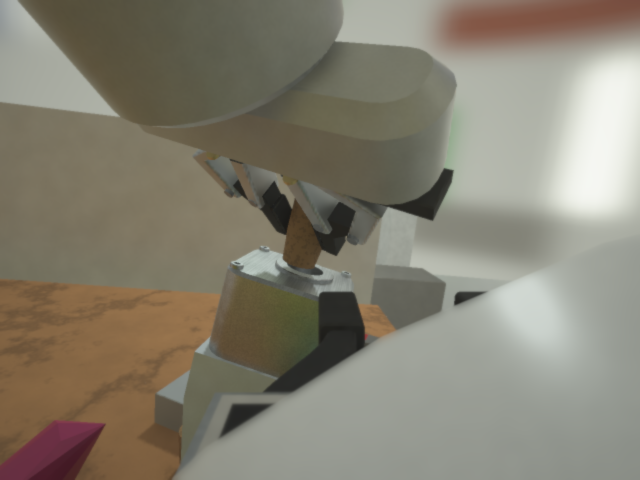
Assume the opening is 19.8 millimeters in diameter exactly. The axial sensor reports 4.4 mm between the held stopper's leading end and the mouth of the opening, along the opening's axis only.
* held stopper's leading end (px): (298, 262)
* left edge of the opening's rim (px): (286, 262)
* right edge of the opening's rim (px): (323, 273)
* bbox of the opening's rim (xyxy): [286, 261, 323, 275]
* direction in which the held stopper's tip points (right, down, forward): [-0.29, 0.93, 0.21]
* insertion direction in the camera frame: [-0.28, 0.95, 0.17]
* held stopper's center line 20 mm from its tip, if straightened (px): (309, 223)
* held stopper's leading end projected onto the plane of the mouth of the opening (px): (296, 270)

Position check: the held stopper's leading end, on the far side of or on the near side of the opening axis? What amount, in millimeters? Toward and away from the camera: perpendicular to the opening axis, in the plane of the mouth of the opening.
near side, 8.8 mm

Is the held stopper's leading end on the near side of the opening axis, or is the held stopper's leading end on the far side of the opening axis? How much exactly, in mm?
near side, 8.8 mm

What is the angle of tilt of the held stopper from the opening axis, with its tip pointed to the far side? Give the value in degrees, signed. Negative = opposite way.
2
